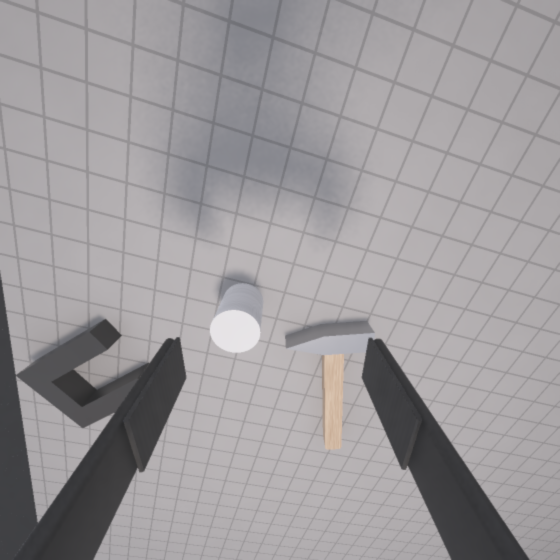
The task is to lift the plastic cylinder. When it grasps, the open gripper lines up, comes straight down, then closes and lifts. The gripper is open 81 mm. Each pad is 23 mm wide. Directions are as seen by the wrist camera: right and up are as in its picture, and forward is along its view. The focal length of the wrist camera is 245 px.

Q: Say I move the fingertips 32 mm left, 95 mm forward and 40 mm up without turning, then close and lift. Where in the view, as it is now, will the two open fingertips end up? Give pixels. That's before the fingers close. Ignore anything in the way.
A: (190, 273) and (287, 274)

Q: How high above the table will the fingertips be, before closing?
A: 27 mm

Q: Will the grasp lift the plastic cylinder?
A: No.
